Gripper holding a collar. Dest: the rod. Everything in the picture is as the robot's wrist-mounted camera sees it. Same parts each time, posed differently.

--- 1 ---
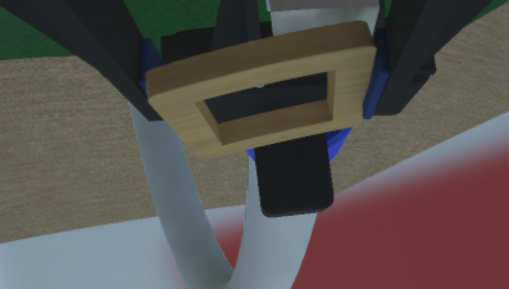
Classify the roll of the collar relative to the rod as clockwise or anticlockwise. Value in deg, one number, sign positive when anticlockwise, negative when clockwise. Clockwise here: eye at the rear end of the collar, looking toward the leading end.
2
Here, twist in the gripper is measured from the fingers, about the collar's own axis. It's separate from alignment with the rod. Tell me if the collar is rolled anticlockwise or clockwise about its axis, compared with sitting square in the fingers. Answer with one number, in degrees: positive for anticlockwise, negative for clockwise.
3
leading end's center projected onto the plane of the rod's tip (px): (261, 36)

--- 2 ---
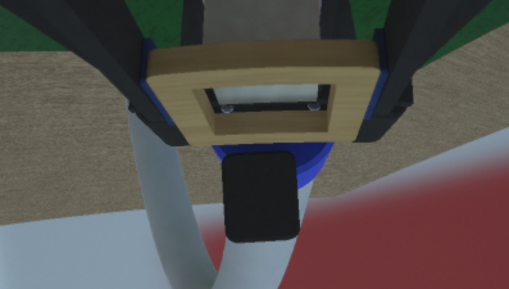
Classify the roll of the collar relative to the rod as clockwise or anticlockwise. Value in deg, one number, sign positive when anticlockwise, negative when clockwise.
0
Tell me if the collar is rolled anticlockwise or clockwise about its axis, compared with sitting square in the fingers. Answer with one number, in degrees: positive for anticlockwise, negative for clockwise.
0
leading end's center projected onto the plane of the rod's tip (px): (267, 86)

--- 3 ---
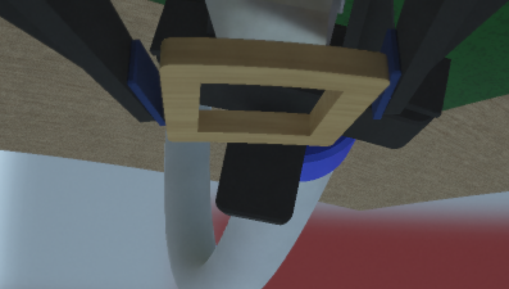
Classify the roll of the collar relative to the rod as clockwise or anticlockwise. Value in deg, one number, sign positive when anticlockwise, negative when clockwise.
-12
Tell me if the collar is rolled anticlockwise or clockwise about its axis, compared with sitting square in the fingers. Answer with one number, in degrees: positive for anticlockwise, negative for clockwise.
-12
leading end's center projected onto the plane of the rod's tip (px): (270, 63)

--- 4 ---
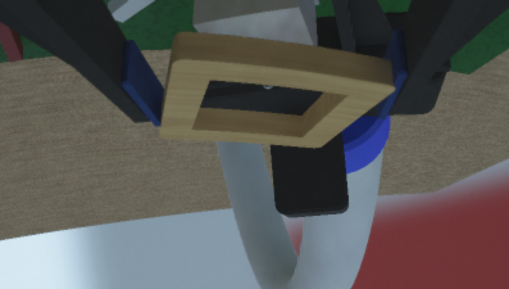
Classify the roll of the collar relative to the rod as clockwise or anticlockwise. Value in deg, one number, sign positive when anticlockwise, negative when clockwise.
-31
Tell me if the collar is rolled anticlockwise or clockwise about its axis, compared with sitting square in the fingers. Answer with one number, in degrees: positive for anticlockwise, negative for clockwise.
-19
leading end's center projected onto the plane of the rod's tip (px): (262, 40)

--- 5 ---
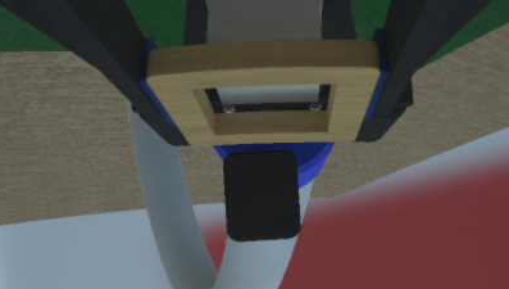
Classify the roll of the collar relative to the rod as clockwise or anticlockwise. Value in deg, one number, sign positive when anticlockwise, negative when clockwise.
0
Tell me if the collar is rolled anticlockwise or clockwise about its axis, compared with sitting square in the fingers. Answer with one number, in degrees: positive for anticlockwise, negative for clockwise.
0
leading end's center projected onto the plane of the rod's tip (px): (267, 82)

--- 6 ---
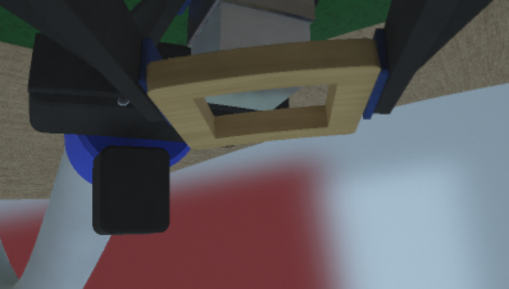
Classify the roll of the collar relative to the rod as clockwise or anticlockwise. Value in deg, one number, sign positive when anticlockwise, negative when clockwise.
29
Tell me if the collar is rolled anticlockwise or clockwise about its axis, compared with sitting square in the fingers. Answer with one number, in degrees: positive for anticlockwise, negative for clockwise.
0
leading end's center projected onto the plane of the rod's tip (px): (265, 66)

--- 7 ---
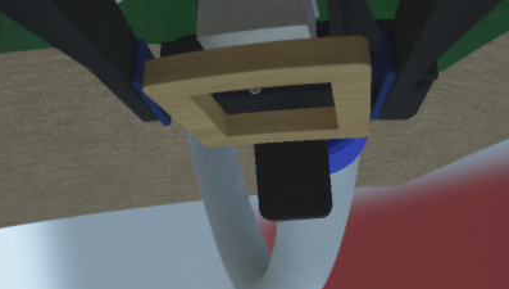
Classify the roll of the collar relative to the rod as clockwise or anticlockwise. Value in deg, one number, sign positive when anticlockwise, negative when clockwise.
0
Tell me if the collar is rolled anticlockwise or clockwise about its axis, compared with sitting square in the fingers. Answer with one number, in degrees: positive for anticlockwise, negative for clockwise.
8
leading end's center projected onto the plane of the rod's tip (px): (270, 54)

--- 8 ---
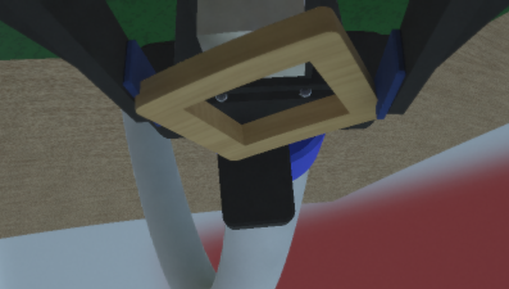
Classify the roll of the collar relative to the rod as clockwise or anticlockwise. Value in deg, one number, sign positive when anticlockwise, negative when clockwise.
21
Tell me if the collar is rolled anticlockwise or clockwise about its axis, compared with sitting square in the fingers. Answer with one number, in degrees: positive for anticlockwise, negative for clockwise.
22
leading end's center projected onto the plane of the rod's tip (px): (266, 49)
